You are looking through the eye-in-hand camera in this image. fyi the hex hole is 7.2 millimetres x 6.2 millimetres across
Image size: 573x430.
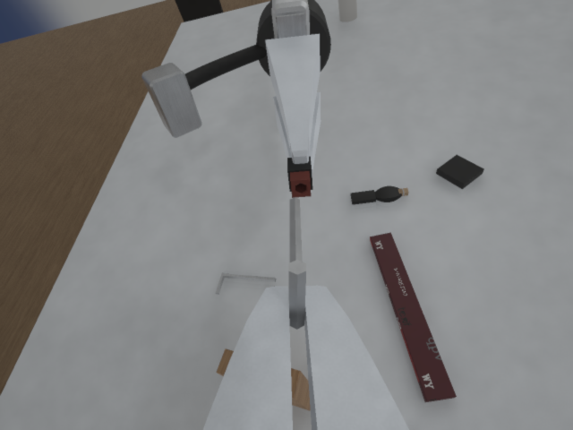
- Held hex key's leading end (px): (294, 201)
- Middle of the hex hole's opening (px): (300, 188)
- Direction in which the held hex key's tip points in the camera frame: [0.01, -0.60, 0.80]
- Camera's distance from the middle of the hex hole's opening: 18.0 cm
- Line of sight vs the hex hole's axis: 35°
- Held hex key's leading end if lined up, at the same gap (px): (301, 200)
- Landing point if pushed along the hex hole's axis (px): (294, 189)
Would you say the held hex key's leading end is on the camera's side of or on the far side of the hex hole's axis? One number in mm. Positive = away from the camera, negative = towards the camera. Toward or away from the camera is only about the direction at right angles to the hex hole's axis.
+0.4
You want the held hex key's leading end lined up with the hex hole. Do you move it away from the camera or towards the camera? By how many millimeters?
Towards, 0.4 mm
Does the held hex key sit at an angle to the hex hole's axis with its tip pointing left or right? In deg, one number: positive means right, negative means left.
0
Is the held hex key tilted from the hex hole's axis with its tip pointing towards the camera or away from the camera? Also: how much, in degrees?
Away, 2°
